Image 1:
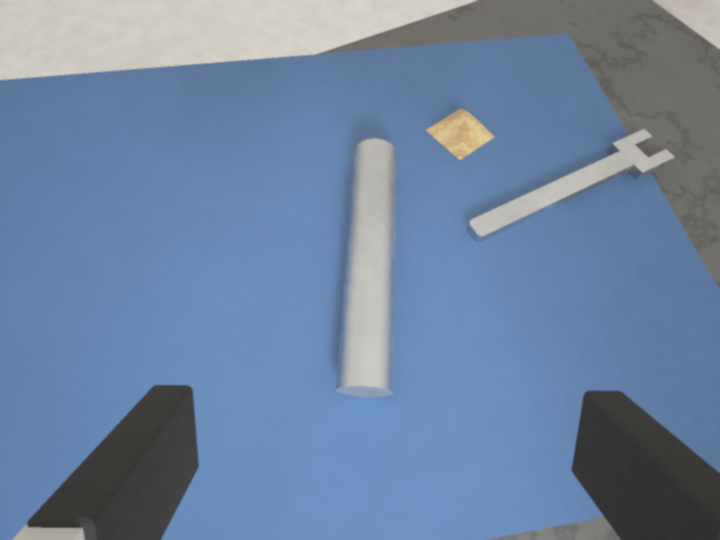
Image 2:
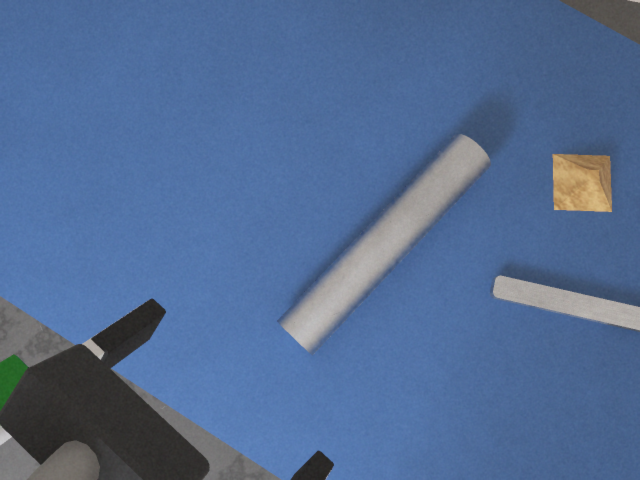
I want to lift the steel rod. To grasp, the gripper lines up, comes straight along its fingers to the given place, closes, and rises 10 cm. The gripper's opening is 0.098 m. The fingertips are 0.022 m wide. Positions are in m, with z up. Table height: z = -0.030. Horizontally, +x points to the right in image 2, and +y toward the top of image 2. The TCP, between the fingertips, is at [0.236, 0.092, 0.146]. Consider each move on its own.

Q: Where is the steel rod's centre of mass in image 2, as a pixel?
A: [385, 242]

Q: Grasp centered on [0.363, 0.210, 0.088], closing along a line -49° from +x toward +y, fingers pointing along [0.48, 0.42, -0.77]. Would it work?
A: No

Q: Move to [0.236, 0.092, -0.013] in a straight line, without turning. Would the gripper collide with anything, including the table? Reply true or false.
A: false
